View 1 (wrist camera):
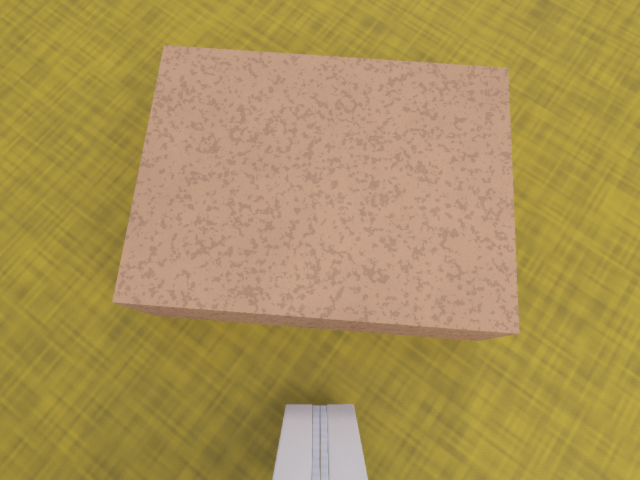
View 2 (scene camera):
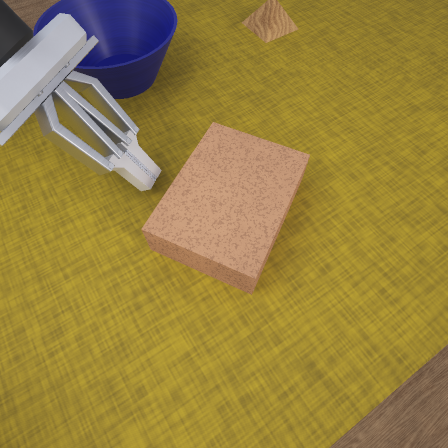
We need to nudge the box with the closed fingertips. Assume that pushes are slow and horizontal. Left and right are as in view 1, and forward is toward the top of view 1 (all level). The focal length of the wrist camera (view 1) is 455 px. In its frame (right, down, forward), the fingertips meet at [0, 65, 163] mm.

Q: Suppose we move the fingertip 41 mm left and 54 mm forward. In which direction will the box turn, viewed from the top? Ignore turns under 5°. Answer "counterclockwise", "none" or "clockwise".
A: clockwise

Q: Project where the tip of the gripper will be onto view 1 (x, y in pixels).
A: [214, 273]

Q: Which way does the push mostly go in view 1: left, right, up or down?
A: up

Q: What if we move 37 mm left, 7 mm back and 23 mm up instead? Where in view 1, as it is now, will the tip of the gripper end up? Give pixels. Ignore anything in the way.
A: [199, 456]

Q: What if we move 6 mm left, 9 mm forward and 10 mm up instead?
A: [303, 398]

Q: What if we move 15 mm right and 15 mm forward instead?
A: [361, 377]
